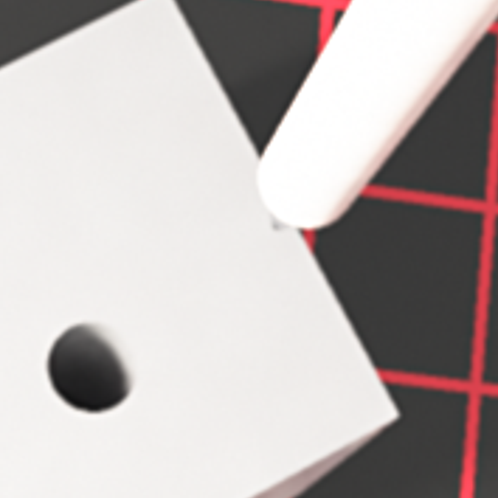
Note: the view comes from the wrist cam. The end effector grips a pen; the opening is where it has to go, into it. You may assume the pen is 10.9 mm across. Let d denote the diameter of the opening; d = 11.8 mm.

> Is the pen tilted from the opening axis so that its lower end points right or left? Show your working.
Lower end at (276, 225)
50 mm back along its center line: (365, 93)
If it were straight, that would be at (385, 69)
The difference has a component of 19.7 px left
At about 9.89 px/mm, that's 19.7 / 9.89 = 2.0 mm
Its rear end leans asin(2.0 / 50) = 2° that way, so its lower end points right
Final answer: Right

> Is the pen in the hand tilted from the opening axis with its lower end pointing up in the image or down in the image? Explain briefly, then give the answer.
Lower end at (276, 225)
50 mm back along its center line: (365, 93)
If it were straight, that would be at (385, 69)
The difference has a component of 24.8 px down in the image
At about 10.07 px/mm, that's 24.8 / 10.07 = 2.5 mm
Its rear end leans asin(2.5 / 50) = 3° that way, so its lower end points up in the image
Final answer: Up

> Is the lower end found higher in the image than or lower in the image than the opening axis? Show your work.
Lower end at (276, 225), opening at (92, 367)
Gap along the axis ≈ 13.1 mm
Pushed straight in, it lands at (254, 256)
Its miss has a component of 117.3 px up in the image
Scale that way ≈ 7.72 px/mm
Offset = 117.3 / 7.72 = 15.2 mm
Final answer: Higher
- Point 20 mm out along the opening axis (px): (113, 327)
